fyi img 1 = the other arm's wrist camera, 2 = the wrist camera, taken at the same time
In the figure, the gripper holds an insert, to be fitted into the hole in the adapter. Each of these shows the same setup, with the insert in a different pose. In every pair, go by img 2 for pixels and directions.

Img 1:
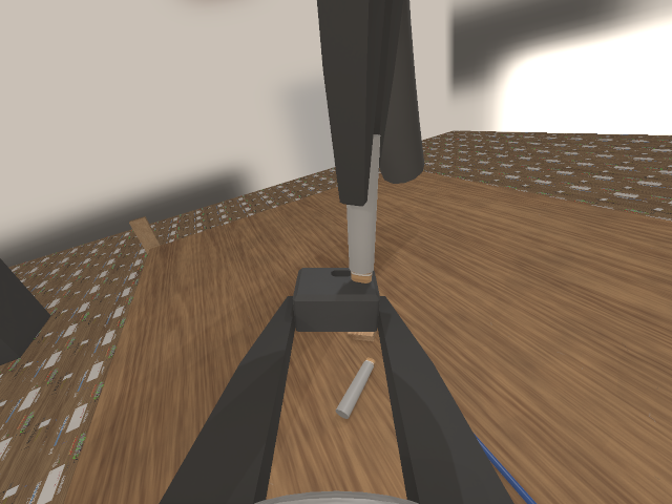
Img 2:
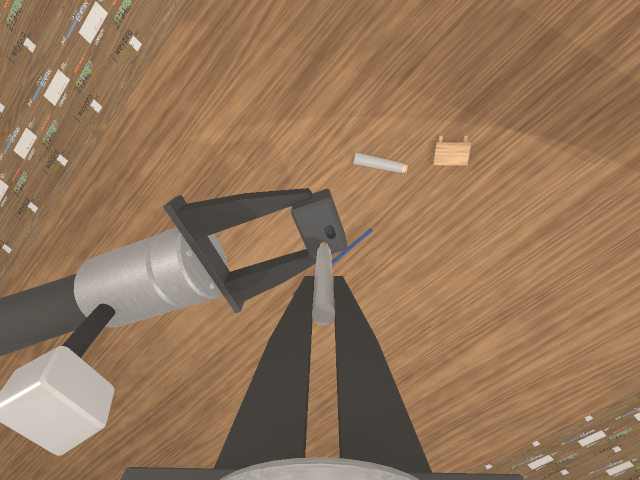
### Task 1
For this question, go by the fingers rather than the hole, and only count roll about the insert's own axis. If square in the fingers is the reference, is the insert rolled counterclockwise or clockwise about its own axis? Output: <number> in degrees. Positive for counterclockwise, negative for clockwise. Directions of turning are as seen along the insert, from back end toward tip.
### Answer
0
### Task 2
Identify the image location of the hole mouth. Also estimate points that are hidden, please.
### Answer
[330, 232]
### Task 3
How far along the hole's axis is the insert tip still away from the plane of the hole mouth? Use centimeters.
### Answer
0.16 cm

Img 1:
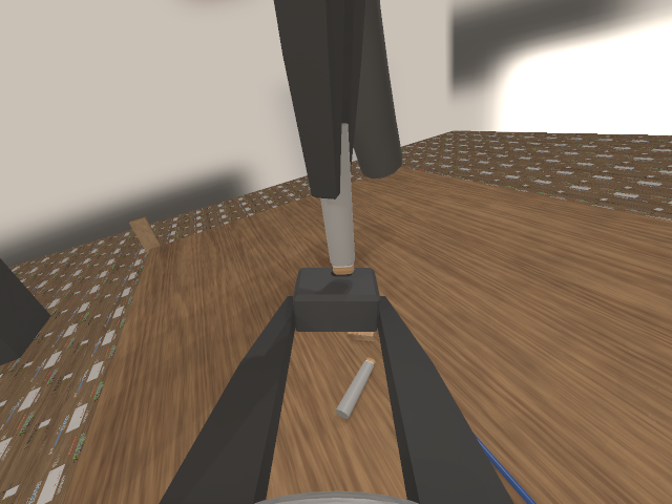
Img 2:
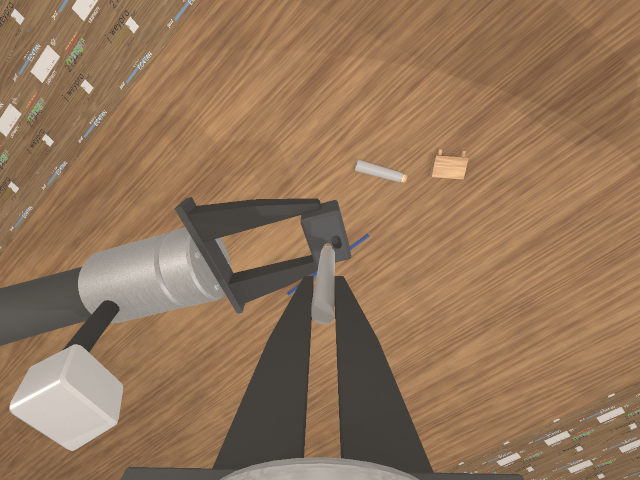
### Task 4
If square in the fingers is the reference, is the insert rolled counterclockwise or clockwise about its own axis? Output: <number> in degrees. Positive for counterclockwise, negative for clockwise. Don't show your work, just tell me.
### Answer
13
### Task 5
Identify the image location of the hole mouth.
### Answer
[336, 242]
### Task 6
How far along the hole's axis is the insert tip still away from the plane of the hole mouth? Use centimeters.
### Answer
0.59 cm
